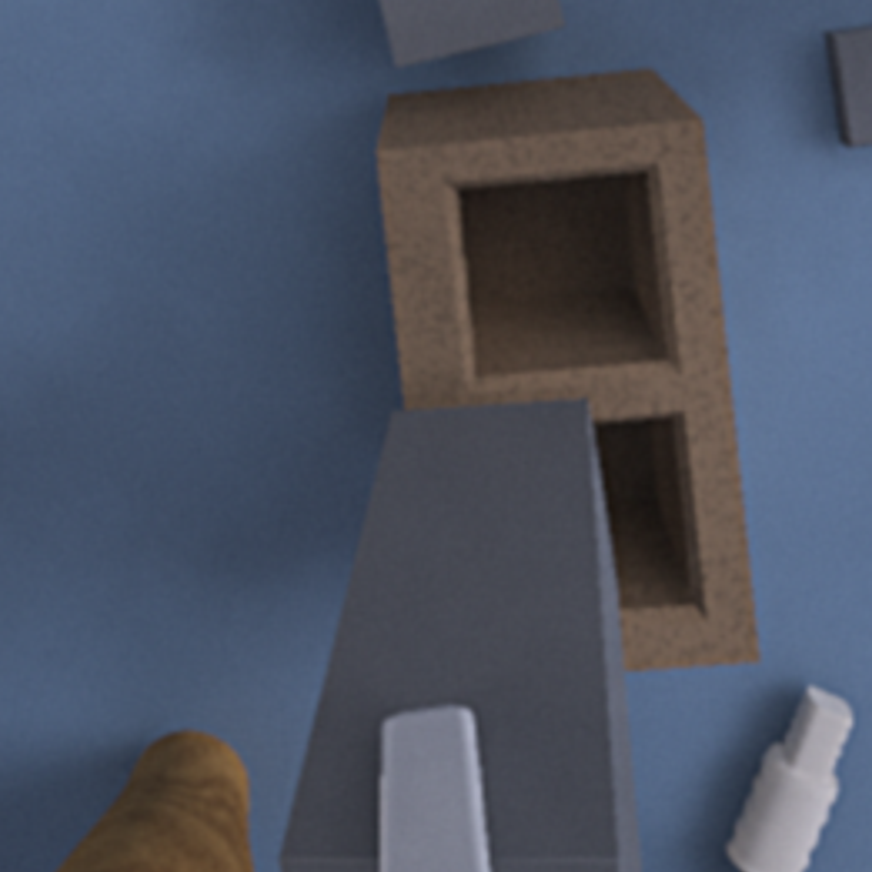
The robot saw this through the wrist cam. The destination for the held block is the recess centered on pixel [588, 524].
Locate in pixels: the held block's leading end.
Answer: [503, 498]
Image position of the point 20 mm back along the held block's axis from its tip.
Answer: [497, 602]
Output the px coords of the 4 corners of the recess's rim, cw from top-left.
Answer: [481, 437], [675, 421], [695, 612], [502, 626]
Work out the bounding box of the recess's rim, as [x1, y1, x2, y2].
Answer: [481, 421, 695, 626]
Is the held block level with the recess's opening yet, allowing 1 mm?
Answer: no
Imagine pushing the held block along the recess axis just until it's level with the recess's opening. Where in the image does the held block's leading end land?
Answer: [499, 456]
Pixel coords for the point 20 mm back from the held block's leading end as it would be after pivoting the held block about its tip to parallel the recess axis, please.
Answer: [513, 594]
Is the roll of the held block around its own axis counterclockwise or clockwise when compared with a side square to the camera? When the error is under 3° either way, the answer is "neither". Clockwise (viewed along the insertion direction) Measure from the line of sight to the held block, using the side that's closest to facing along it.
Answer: counterclockwise
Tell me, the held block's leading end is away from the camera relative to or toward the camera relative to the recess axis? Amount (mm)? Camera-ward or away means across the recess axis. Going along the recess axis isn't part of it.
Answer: 12 mm toward
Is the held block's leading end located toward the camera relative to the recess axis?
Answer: yes
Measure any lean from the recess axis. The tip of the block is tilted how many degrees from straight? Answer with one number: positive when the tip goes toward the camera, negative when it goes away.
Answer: +2°
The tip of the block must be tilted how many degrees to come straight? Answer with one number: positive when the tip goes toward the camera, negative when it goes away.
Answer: -2°
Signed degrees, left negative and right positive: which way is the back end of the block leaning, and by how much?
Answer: -6°
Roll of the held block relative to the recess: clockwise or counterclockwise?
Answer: counterclockwise
